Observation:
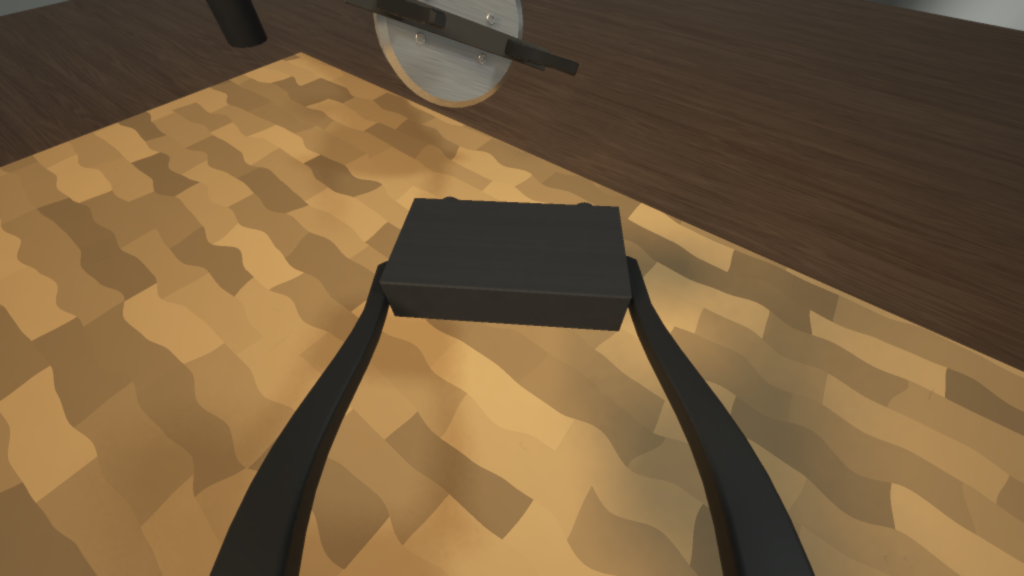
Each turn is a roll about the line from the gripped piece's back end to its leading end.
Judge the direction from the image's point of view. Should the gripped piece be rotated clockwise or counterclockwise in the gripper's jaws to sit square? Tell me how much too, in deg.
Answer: 0°
